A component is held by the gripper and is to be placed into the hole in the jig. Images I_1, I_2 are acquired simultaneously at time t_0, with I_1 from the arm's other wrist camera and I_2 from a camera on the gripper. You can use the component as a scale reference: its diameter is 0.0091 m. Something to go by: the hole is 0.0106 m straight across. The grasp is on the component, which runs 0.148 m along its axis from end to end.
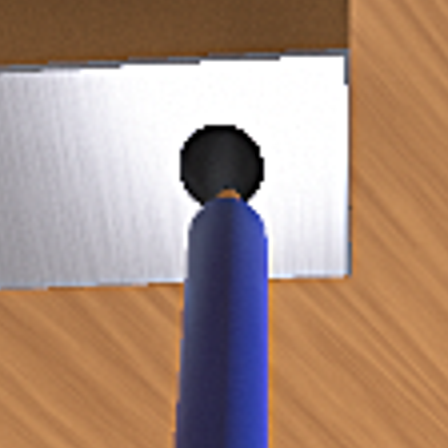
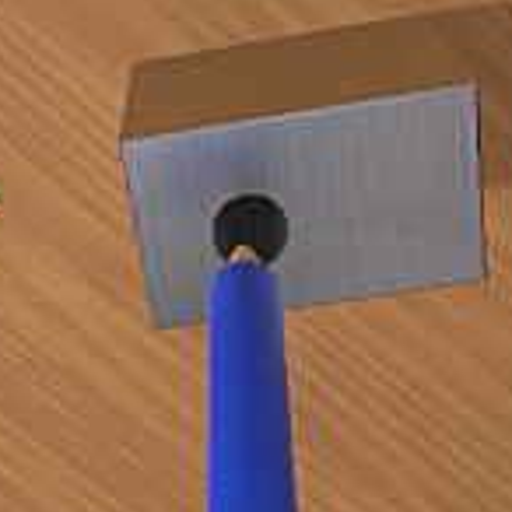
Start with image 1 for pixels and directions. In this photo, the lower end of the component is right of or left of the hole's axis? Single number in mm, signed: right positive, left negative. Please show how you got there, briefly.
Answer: Leading end at [228, 189], hole at [221, 167]
Gap along the axis ≈ 4.3 mm
Pushed straight in, it lands at [230, 168]
Its miss has a component of 9.0 px right
Scale that way ≈ 8.26 px/mm
Offset = 9.0 / 8.26 = 1.1 mm
Answer: 1.1
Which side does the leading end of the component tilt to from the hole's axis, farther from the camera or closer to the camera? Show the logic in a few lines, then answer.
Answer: If it were straight, the component would be seen about 30° from end-on
It's seen about 22° from end-on
Its tail end leans 30 - 22 = 8° closer to the camera, so its leading end points farther from the camera
Answer: Farther
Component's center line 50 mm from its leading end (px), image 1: [222, 409]
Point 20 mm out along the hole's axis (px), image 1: [214, 269]
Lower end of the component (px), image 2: [243, 243]
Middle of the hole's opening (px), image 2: [250, 232]
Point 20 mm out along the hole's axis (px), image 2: [256, 285]
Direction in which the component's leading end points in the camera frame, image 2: [0.03, -0.65, 0.76]
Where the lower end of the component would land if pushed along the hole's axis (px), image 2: [242, 232]
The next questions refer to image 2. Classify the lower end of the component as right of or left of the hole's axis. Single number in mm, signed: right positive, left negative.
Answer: -1.1
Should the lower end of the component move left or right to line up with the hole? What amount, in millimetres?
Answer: Right, 1.1 mm
